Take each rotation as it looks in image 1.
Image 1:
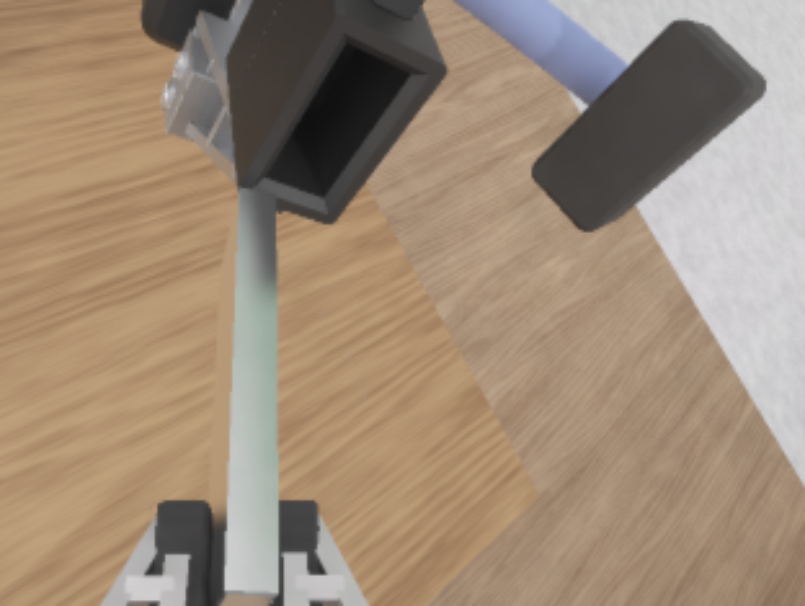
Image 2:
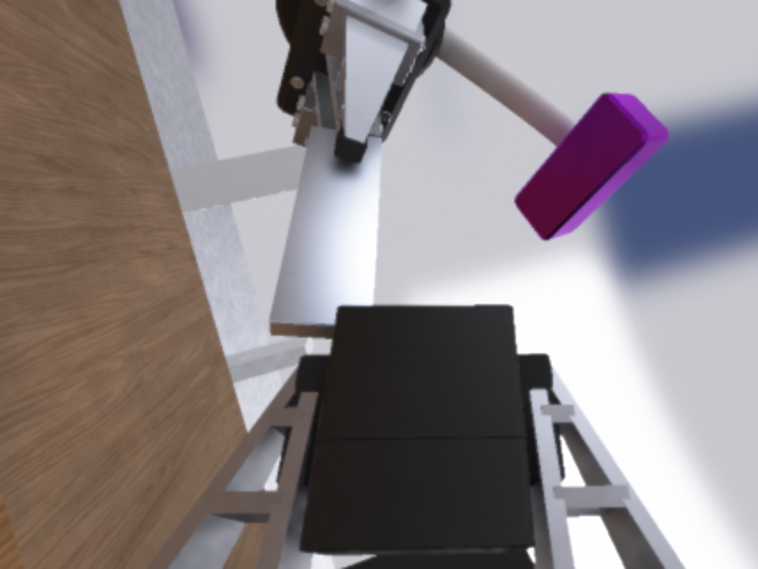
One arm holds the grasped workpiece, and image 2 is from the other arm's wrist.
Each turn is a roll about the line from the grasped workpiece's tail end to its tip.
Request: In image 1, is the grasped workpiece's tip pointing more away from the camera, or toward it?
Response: Away
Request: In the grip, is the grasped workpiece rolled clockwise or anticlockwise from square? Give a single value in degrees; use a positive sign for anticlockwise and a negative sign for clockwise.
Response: -12
